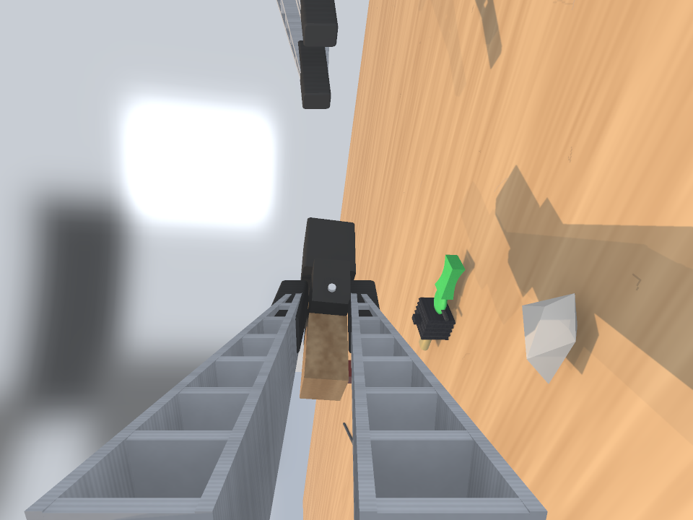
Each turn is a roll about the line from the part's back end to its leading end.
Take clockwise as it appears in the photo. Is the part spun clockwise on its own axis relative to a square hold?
Yes
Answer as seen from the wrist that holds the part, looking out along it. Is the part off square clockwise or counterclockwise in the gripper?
Clockwise
